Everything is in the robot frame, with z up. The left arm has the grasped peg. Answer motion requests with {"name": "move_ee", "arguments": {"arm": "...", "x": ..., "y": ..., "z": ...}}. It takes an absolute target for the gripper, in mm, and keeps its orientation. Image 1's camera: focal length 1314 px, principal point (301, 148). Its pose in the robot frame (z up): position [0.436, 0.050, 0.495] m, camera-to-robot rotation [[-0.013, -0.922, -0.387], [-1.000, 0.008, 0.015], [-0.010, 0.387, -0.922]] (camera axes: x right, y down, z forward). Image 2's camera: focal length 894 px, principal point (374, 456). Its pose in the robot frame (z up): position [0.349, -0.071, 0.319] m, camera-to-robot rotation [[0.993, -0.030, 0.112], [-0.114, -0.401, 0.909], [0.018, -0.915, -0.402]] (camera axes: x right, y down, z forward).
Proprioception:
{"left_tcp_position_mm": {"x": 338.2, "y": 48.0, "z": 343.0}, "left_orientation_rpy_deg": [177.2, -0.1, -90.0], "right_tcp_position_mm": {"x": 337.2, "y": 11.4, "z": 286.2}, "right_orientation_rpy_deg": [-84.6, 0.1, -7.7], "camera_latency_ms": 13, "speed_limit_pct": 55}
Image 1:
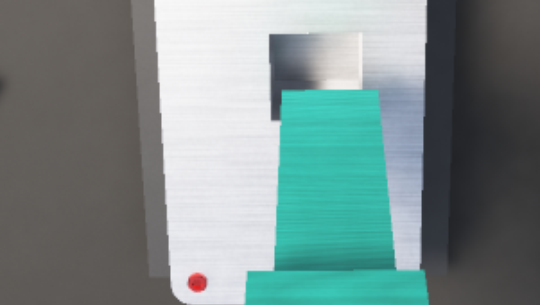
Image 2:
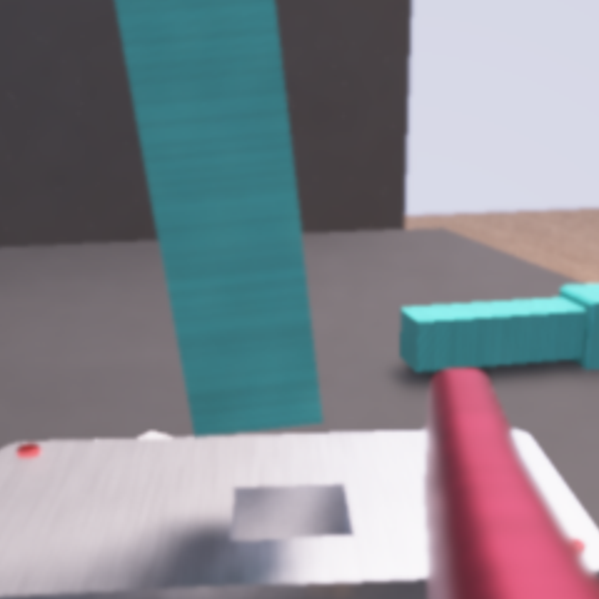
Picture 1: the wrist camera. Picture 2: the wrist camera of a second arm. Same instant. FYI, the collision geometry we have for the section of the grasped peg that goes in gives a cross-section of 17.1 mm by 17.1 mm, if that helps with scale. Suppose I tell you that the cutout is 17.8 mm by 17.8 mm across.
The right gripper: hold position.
{"name": "move_ee", "arguments": {"arm": "right", "x": 337.2, "y": 11.4, "z": 286.2}}
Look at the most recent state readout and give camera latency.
13 ms
